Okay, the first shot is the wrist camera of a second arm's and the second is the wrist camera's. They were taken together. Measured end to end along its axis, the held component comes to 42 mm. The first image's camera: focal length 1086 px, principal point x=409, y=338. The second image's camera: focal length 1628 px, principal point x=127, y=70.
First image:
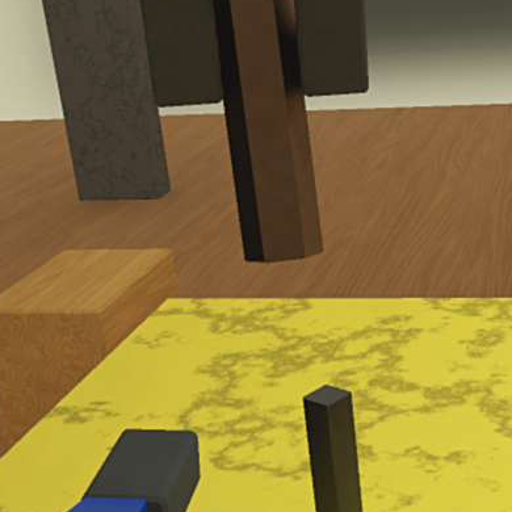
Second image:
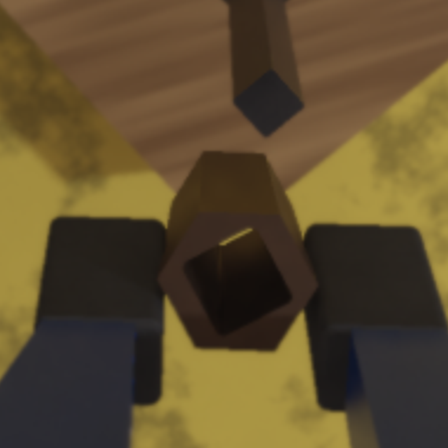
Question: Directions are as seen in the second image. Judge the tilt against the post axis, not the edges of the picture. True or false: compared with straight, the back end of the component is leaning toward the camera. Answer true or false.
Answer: true
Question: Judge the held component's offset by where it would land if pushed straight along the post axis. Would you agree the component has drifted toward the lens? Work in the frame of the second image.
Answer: No
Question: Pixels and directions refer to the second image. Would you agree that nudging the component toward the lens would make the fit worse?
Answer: No
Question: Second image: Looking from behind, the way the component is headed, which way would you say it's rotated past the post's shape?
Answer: Clockwise.
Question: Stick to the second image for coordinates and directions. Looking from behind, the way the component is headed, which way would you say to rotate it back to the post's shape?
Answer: Counterclockwise.
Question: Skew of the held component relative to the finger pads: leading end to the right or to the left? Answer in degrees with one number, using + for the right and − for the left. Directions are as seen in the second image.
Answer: 1.9
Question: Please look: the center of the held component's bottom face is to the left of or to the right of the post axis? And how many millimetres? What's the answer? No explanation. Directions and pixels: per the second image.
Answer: left, 4.9 mm
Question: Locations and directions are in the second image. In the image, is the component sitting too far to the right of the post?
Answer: No
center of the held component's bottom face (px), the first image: x=284, y=257
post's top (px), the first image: x=327, y=394
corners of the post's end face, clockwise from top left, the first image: x=301, y=397, x=325, y=384, x=352, y=391, x=328, y=405
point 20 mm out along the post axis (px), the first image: x=315, y=286
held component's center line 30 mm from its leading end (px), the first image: x=259, y=67
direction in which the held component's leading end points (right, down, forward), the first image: [0.11, 0.98, 0.18]
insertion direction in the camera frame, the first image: [0.07, 0.92, 0.38]
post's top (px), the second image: x=268, y=103
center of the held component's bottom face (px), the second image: x=232, y=203
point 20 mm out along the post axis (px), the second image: x=275, y=158
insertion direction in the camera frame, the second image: [0.05, -0.27, 0.96]
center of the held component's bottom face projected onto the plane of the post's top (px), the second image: x=229, y=126
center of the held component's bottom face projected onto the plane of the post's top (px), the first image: x=301, y=405
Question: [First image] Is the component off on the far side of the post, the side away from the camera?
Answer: No
